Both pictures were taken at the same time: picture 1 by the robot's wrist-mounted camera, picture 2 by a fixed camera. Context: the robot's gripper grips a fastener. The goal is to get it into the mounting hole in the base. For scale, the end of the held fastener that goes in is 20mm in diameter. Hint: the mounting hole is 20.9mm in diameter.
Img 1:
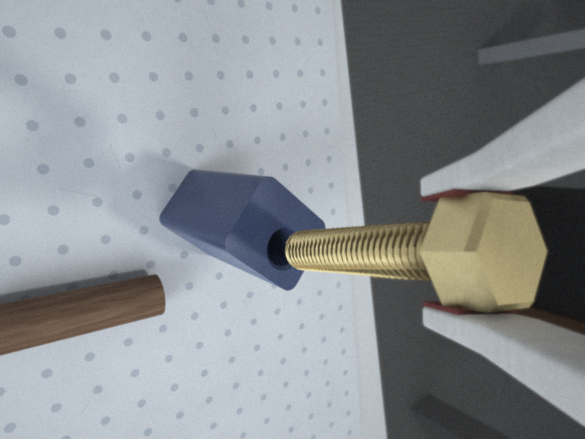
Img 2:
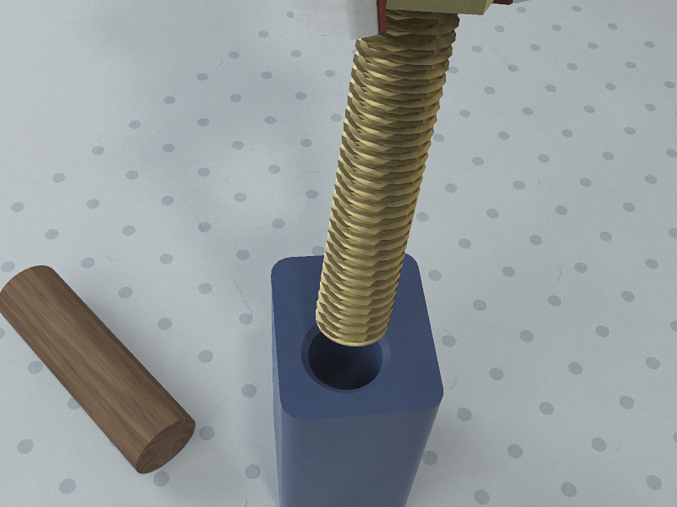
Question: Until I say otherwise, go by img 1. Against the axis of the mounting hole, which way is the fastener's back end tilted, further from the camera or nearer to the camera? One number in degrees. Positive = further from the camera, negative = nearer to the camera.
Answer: -11

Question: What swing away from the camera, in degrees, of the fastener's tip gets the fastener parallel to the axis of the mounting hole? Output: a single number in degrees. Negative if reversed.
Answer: -11

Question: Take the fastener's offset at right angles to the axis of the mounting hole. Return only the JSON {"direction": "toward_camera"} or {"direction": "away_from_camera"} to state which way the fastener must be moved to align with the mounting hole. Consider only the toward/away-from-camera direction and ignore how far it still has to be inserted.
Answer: {"direction": "away_from_camera"}

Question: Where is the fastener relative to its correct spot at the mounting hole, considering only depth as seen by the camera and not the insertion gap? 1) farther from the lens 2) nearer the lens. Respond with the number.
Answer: 2

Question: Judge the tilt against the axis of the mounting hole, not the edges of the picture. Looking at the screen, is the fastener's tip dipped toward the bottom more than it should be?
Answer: Yes

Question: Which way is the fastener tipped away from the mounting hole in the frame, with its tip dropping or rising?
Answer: dropping
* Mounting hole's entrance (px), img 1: (285, 247)
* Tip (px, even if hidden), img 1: (301, 250)
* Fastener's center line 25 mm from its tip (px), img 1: (330, 250)
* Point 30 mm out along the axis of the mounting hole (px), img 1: (323, 259)
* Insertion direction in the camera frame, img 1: [-0.61, -0.14, 0.78]
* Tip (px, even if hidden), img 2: (351, 321)
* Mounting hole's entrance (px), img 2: (345, 352)
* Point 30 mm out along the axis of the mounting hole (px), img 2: (353, 292)
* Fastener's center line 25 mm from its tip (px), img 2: (365, 249)
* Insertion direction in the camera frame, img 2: [-0.06, 0.60, 0.80]
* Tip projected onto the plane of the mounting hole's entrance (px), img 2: (348, 347)
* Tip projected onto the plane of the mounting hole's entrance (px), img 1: (284, 244)

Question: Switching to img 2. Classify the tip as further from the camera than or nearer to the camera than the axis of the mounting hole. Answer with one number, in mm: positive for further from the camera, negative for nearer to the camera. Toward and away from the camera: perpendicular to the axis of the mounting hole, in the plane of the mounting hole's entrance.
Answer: 1.6

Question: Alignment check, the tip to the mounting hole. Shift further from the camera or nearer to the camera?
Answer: Nearer
